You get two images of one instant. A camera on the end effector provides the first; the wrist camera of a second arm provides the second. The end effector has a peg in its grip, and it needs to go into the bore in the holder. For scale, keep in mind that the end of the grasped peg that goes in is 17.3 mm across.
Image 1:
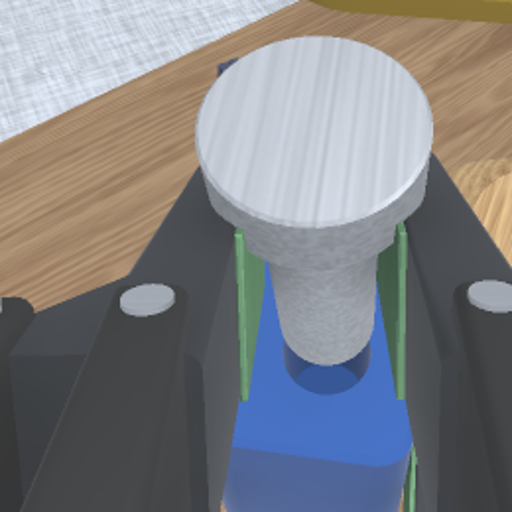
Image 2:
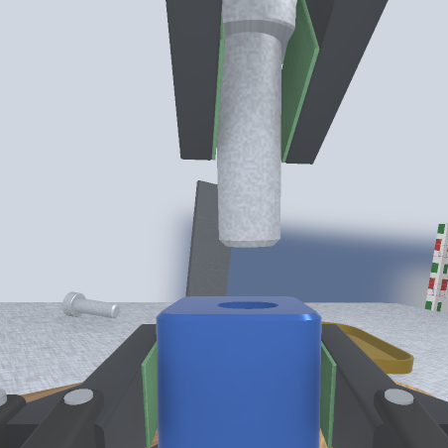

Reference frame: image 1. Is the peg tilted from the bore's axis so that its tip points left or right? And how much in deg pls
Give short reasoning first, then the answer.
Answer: Tip at (327, 321)
50 mm back along its center line: (317, 173)
If it were straight, that would be at (327, 141)
The difference has a component of 10.3 px left
At about 7.35 px/mm, that's 10.3 / 7.35 = 1.4 mm
Its tail end leans asin(1.4 / 50) = 2° that way, so its tip points right
=> right, 2 degrees
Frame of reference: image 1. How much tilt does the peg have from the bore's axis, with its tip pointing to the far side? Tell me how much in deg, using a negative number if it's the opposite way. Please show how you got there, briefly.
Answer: If it were straight, the peg would be seen about 28° from end-on
It's seen about 22° from end-on
Its tail end leans 28 - 22 = 6° to the near side, so its tip points to the far side
=> 6
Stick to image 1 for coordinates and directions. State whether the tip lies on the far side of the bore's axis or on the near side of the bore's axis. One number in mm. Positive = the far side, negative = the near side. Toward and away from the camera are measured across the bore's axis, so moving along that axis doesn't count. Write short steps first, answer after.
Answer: Image 1: tip at (327, 321), bore at (326, 350)
Image 2: tip at (249, 245), bore at (247, 304)
Let g be the gap along the axis, d the offset away from image 1's camera, and s the offset to the right in image 1
s ≈ 0.1 mm
In image 1 it looks 5.1 mm out along the axis: 0.44 g + 0.9 d = 5.1
In image 2 it looks 16.8 mm out along the axis: 0.99 g + 0.12 d + 0.02 s = 16.8
Solving: g = 17.3 mm, d = -2.8 mm
=> -2.8
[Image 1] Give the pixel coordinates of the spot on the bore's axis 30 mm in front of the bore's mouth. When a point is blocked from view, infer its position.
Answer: (326, 270)
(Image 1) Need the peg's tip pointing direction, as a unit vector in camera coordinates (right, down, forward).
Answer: [0.04, 0.65, 0.76]
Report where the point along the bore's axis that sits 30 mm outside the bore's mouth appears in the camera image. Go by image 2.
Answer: (247, 201)
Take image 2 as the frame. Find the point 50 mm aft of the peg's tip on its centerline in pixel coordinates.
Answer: (247, 51)
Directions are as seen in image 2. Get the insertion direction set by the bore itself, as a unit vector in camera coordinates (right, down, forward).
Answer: [0.00, 1.00, 0.07]
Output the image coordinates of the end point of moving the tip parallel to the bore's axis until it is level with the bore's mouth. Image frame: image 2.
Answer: (249, 306)
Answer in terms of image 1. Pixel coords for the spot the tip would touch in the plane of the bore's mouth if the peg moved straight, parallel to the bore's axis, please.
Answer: (327, 364)
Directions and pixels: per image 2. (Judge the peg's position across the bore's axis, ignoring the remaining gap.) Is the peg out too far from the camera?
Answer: No
